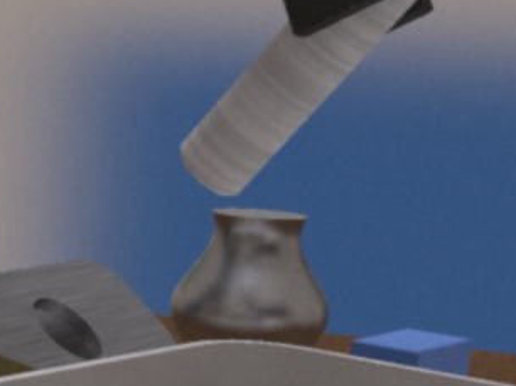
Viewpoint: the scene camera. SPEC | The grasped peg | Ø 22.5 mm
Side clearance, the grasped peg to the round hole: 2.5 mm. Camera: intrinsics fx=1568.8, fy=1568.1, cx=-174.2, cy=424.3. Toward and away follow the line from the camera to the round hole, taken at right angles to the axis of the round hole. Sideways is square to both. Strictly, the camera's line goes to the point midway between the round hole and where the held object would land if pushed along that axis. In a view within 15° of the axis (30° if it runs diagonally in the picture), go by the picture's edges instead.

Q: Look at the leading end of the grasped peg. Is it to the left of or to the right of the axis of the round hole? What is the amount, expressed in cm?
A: 0.03 cm left
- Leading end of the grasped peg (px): (205, 173)
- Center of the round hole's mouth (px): (67, 328)
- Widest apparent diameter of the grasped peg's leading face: 61 px
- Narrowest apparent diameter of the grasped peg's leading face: 19 px
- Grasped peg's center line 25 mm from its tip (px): (262, 110)
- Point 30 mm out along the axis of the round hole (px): (126, 263)
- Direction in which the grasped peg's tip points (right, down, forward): [-0.53, 0.65, 0.55]
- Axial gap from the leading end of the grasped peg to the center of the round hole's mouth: 6.72 cm
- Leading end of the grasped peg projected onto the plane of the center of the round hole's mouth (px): (67, 327)
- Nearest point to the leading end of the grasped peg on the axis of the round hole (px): (205, 175)
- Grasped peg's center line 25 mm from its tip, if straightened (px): (262, 110)
